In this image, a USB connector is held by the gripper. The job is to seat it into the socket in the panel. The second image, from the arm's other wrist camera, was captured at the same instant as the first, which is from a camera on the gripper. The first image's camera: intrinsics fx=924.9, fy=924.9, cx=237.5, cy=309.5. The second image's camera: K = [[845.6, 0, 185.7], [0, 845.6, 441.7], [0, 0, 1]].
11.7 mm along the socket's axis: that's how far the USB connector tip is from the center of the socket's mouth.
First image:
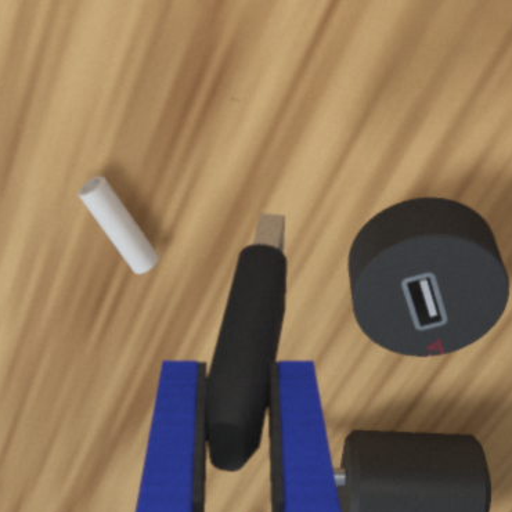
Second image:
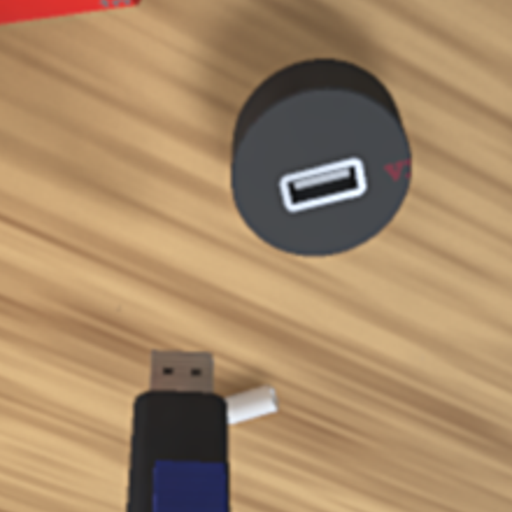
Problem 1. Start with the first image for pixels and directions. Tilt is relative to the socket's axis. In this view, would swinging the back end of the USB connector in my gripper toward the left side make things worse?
Yes
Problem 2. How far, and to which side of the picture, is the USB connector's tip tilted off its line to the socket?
8.4° to the right
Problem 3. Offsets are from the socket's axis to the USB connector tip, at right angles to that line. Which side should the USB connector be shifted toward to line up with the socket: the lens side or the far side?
the far side
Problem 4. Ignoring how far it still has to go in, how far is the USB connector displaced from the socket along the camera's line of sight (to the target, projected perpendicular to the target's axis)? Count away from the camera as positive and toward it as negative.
-28.1 mm
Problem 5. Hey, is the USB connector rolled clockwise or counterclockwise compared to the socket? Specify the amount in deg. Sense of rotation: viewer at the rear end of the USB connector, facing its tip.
Clockwise, 20.2 degrees
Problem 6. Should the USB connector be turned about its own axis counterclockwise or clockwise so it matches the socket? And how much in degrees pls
Counterclockwise, 20.2 degrees
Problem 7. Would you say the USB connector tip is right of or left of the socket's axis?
Left
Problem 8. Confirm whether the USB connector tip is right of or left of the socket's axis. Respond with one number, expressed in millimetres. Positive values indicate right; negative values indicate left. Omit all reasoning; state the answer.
-27.3
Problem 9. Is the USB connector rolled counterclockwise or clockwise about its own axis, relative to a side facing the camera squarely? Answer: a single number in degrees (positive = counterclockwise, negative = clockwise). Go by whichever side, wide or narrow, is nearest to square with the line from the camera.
+8.7
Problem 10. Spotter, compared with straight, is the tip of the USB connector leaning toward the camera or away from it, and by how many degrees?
Toward the camera, 1.7°
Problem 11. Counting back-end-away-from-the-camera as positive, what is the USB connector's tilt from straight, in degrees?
1.7 degrees
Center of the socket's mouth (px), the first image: (424, 302)
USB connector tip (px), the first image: (272, 240)
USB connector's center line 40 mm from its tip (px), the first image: (236, 402)
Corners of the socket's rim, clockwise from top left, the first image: (406, 282), (429, 276), (442, 321), (420, 326)
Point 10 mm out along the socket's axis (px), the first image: (431, 333)
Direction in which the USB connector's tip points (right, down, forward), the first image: [0.16, -0.66, 0.74]
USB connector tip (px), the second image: (181, 358)
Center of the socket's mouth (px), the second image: (322, 185)
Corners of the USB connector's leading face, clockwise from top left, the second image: (150, 348), (213, 351), (211, 367), (150, 364)
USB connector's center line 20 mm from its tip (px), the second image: (180, 438)
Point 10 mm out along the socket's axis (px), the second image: (326, 212)
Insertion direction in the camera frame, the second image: [0.06, -0.68, 0.73]
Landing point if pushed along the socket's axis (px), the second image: (185, 323)
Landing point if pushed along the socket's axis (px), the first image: (271, 205)
